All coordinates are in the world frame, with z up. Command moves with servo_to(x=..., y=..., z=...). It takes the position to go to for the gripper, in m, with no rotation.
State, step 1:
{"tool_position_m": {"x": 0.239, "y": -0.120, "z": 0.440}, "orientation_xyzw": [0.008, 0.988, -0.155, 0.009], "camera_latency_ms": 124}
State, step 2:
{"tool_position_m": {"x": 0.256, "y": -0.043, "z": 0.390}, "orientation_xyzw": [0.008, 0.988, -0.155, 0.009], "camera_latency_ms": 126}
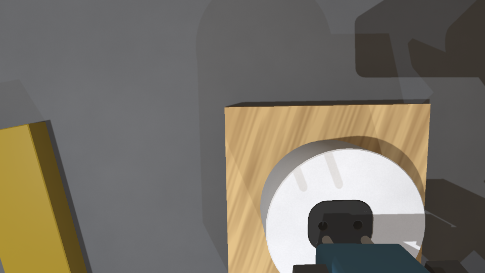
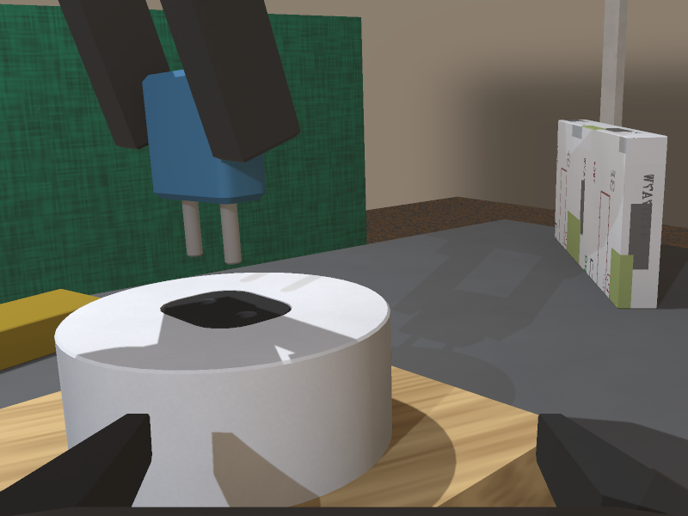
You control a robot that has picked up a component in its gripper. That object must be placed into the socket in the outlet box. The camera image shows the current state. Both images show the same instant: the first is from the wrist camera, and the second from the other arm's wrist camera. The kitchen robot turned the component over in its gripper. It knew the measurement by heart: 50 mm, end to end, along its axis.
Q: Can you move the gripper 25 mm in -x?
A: servo_to(x=0.231, y=-0.043, z=0.390)

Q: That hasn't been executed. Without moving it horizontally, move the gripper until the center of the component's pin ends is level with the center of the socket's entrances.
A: servo_to(x=0.256, y=-0.043, z=0.377)
